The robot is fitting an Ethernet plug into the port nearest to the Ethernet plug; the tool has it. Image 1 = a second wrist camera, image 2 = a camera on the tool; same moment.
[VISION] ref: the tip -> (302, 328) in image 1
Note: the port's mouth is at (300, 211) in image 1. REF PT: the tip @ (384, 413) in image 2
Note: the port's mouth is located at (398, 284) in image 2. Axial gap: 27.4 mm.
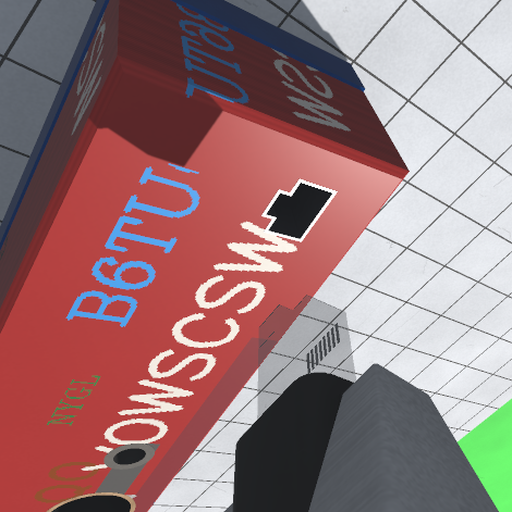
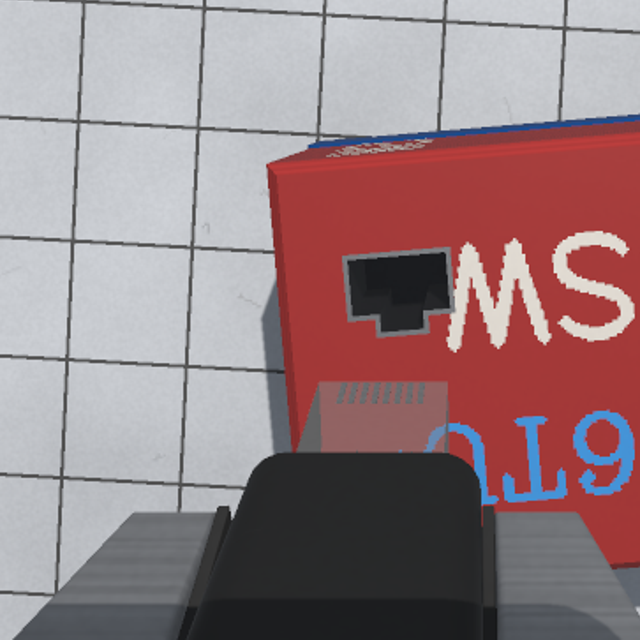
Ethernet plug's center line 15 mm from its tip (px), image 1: (308, 421)
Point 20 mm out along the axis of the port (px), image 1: (327, 294)
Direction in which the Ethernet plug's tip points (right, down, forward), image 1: [-0.17, -0.54, 0.82]
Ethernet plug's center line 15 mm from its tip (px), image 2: (366, 518)
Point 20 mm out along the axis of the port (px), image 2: (382, 326)
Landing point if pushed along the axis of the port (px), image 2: (406, 334)
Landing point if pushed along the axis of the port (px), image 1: (269, 204)
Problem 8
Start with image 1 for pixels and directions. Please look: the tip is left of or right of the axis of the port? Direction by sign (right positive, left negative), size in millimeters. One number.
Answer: -4.9
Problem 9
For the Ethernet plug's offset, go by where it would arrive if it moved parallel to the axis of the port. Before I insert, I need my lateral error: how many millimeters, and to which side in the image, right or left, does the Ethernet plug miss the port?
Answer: 4.9 mm, left
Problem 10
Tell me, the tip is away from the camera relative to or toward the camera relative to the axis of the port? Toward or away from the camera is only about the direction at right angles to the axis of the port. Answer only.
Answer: Toward
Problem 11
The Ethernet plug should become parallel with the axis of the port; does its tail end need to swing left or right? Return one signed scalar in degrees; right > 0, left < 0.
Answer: 8
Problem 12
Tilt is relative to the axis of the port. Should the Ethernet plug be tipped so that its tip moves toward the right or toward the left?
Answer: Its tip should move toward the left.
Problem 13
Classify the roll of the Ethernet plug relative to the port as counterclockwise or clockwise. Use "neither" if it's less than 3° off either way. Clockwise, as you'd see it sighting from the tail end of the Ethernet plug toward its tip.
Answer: Clockwise
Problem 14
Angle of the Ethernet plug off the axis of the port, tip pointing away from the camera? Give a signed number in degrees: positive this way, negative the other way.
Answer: 8
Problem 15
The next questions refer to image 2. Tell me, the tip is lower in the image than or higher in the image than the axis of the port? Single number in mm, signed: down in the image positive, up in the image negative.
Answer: 6.1
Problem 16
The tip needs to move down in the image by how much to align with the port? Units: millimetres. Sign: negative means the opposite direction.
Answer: -6.1
